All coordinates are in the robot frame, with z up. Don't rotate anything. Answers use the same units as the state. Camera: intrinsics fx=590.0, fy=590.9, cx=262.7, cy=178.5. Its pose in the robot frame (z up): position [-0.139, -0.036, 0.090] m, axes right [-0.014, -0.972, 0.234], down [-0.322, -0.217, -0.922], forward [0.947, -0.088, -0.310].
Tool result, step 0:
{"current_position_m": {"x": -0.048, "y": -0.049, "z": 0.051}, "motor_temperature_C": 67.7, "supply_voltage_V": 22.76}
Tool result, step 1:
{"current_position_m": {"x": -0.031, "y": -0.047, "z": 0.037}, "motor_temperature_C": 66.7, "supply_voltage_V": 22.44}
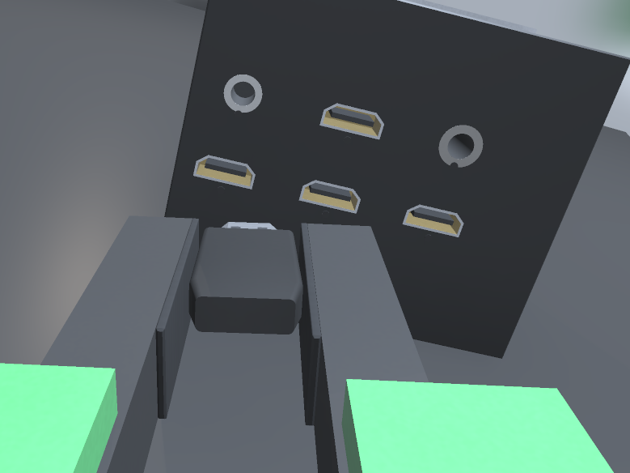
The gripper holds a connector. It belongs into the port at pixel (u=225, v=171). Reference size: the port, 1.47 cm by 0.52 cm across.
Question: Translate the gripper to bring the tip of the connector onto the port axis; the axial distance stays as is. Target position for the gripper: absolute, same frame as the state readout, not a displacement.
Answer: {"x": -0.031, "y": -0.038, "z": 0.044}

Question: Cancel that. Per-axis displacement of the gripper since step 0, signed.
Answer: {"x": 0.017, "y": 0.002, "z": -0.014}
